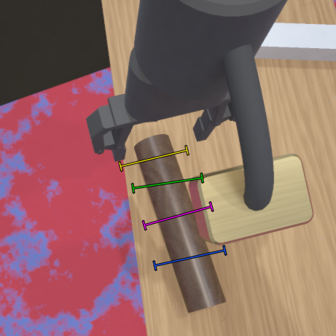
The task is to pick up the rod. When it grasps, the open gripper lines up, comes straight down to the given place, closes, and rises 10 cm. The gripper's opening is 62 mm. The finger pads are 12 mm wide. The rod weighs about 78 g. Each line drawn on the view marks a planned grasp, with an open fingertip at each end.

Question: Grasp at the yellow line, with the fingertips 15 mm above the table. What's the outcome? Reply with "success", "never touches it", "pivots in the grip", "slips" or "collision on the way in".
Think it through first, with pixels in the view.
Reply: Open fingertips: [120, 166] and [186, 150]
Way in: clear.
The fingers overlap it by 18 mm from their tips.
Width at the pads: 32 mm
Once gripped, the pads press on it head-on.
Weight: about 78 g
Center of mass: [178, 221], 62 mm horizontally from the middle of where it's gripped
The pads can hold that.
Answer: success
